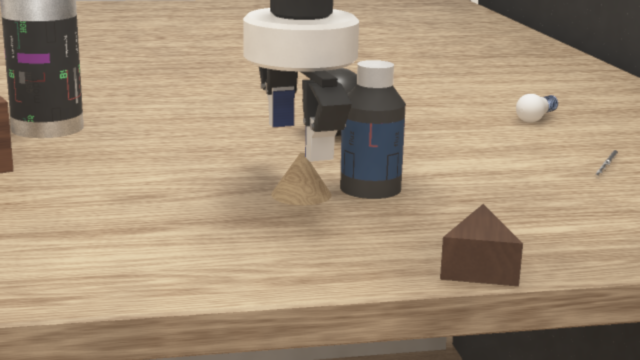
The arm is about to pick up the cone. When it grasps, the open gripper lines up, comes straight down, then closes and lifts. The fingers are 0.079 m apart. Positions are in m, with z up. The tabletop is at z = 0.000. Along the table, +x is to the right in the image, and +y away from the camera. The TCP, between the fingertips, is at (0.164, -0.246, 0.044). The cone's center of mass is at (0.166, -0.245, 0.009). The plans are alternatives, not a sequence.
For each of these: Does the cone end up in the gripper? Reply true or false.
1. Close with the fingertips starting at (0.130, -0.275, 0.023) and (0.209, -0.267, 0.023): false
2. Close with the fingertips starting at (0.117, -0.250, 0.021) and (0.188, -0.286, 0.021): false
